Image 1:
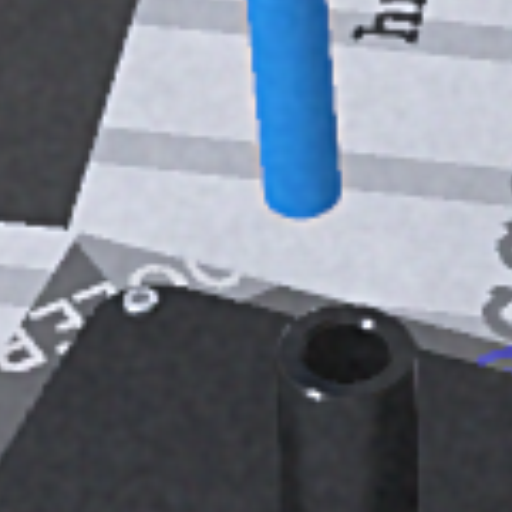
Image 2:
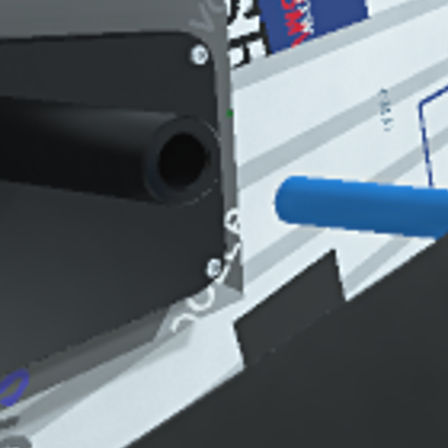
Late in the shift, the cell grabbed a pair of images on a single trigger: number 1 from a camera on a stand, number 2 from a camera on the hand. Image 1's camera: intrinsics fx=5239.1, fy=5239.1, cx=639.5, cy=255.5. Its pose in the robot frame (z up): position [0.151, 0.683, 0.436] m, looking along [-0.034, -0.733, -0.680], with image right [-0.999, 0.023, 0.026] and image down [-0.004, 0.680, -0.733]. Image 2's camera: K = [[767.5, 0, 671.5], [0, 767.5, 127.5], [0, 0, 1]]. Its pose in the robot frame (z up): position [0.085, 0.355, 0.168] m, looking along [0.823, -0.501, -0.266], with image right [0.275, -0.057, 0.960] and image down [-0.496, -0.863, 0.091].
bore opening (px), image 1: (346, 349)
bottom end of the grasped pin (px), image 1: (303, 196)
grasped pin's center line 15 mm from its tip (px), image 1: (294, 86)
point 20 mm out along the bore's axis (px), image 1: (344, 207)
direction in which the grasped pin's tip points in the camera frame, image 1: [0.02, 0.73, 0.69]
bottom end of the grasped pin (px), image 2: (289, 199)
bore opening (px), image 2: (185, 161)
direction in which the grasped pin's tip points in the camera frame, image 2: [-0.97, -0.06, 0.23]
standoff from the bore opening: 13.5 mm
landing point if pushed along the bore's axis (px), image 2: (225, 190)
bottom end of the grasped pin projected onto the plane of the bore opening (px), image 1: (305, 291)

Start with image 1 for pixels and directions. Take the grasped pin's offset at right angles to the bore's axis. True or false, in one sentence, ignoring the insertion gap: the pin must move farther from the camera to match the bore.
False, it must not move farther from the camera.

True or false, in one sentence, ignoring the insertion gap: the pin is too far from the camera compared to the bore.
True, it is too far from the camera.

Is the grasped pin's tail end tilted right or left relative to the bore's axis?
left

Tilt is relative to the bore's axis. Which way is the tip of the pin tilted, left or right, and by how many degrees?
Right, 2 degrees

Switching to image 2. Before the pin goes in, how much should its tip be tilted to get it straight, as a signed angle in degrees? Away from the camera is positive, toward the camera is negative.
+2°

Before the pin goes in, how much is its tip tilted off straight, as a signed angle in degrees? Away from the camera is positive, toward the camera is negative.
-2°
